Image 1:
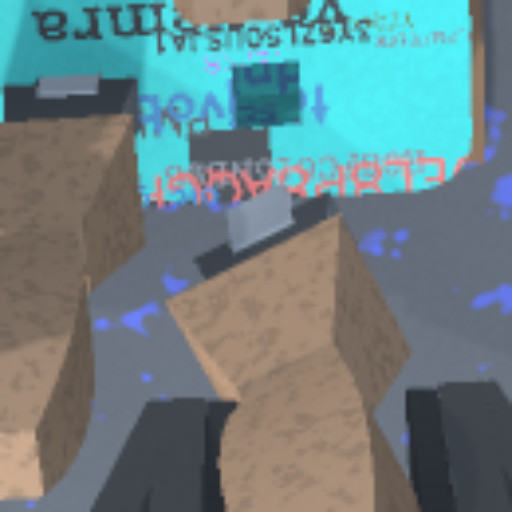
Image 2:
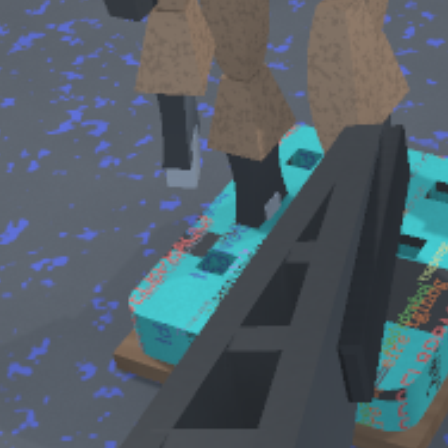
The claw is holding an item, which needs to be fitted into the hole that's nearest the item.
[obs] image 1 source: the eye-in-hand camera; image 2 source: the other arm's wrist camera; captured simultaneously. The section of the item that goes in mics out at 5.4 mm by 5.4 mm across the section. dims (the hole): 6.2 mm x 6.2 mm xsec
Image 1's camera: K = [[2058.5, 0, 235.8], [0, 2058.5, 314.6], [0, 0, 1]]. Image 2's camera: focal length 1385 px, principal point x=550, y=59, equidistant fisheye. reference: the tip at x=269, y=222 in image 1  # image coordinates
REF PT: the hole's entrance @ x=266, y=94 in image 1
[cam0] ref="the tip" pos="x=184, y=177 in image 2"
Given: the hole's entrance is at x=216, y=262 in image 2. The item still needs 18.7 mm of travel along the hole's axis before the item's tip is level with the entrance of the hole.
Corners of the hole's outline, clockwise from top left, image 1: x=231, y=65, x=298, y=61, x=302, y=123, x=235, y=128
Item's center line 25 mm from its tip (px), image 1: x=289, y=324
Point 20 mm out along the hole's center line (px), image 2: x=202, y=177
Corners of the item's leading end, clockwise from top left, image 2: x=172, y=167, x=200, y=168, x=196, y=188, x=167, y=187
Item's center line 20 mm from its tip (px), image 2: x=177, y=93
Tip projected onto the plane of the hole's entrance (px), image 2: x=198, y=256
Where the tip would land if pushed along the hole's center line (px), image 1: x=267, y=137
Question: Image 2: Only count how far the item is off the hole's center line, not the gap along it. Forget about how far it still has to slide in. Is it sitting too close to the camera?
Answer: No
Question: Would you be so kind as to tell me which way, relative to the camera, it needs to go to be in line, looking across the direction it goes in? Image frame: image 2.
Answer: Toward the camera
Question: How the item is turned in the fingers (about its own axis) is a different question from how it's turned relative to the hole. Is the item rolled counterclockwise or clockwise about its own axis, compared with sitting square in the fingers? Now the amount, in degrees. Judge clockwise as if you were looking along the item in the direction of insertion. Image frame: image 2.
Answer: Counterclockwise, 23 deg
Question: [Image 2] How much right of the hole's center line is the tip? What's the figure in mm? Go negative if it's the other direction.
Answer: -3.2
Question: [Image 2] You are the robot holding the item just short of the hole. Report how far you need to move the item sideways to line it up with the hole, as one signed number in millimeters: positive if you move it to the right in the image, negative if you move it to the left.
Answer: +3.2 mm
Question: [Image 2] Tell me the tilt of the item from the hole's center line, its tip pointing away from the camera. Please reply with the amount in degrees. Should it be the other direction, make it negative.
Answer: 7
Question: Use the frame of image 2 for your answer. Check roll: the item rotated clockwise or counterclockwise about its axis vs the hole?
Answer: Counterclockwise
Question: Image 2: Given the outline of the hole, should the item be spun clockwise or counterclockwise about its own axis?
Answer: Clockwise
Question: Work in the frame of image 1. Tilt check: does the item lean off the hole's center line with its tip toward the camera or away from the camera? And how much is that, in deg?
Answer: Away, 8 deg
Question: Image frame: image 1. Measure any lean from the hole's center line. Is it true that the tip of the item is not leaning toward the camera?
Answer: Yes
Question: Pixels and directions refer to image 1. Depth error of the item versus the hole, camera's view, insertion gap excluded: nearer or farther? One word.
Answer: farther
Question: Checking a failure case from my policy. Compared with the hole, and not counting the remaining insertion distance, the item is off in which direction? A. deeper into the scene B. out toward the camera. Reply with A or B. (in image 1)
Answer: A
